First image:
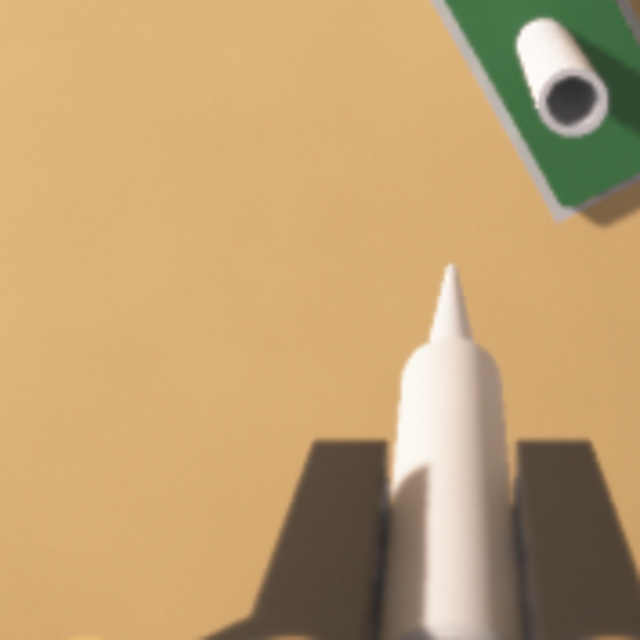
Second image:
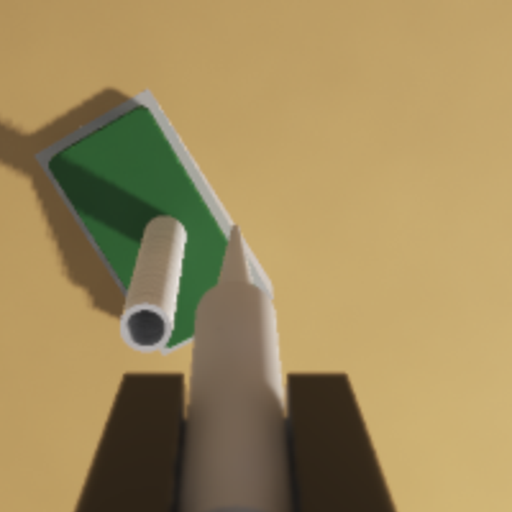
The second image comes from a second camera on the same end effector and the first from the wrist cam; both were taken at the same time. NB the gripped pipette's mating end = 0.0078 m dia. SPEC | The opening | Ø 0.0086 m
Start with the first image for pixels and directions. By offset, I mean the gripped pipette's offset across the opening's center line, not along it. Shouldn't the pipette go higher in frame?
Yes
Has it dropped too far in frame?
Yes
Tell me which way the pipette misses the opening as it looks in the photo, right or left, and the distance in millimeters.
Left, 19.5 millimeters
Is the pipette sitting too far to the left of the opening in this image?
Yes
